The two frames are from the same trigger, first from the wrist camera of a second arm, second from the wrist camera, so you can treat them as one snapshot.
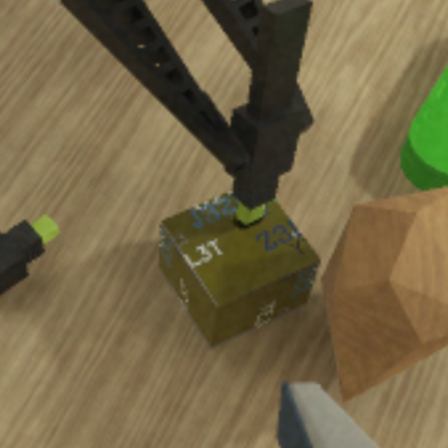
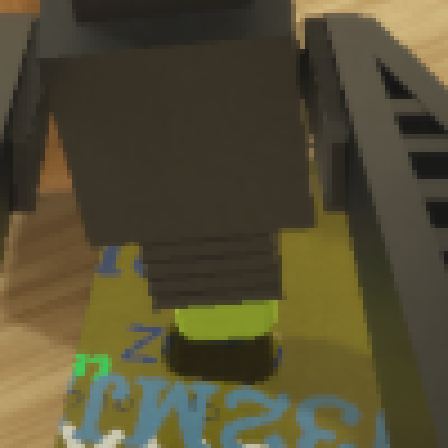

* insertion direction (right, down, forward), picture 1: [0.03, 0.44, 0.90]
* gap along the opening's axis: 3.1 mm
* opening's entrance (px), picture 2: (222, 349)
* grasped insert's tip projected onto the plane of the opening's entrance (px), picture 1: (248, 221)
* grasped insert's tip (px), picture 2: (227, 314)
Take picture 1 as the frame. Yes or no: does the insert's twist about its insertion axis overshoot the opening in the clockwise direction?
No
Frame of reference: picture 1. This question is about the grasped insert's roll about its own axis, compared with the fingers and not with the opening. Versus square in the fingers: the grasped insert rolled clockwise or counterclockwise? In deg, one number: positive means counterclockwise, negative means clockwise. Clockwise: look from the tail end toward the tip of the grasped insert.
0
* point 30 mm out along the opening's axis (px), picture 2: (227, 104)
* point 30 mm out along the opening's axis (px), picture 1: (257, 159)
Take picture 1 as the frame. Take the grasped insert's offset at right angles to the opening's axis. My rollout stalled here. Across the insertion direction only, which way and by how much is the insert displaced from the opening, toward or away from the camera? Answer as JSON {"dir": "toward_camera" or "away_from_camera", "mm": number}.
{"dir": "toward_camera", "mm": 1.3}
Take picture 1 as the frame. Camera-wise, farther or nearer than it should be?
Nearer
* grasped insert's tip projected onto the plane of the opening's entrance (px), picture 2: (226, 337)
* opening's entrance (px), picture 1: (247, 218)
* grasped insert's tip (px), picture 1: (249, 216)
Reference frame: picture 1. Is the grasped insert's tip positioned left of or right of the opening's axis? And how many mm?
0.8 mm right
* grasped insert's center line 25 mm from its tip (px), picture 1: (260, 156)
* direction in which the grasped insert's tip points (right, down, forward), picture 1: [0.00, 0.60, 0.80]
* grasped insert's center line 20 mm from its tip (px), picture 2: (200, 177)
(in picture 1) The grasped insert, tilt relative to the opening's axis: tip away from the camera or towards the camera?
towards
